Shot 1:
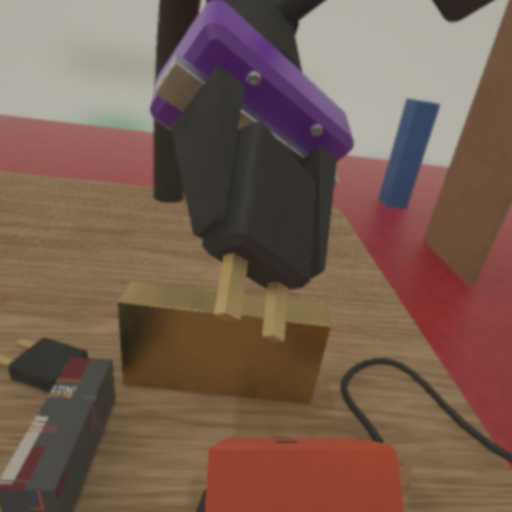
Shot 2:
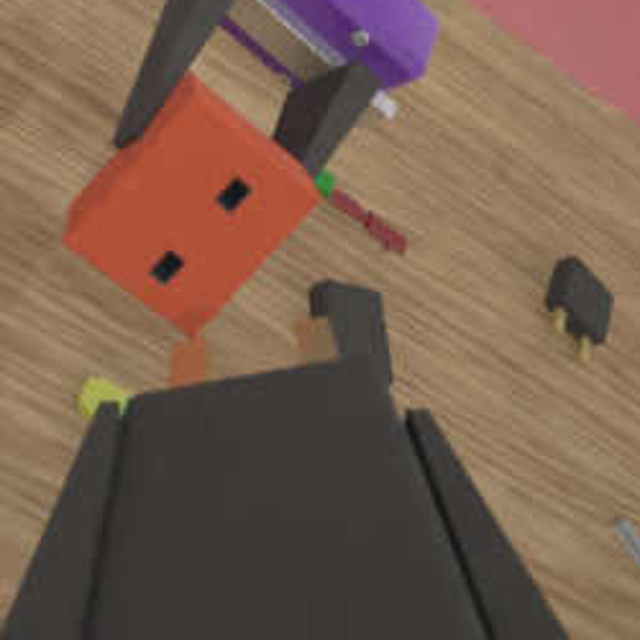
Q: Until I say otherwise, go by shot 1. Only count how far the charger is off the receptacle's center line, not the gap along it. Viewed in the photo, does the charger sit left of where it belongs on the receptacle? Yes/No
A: Yes

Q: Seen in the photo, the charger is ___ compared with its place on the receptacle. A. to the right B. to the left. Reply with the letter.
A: B

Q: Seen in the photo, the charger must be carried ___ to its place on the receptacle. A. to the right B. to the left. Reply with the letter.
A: A

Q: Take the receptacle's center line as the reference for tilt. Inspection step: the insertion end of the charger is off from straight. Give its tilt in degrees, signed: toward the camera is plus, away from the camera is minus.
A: 3°

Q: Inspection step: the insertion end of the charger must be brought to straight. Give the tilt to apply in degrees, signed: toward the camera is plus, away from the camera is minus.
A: -3°

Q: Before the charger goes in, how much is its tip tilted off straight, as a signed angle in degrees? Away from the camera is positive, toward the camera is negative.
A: -3°

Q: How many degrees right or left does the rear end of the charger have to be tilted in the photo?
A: 6° left.

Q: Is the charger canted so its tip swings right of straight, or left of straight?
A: Left

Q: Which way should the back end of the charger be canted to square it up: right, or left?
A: It should be canted left.
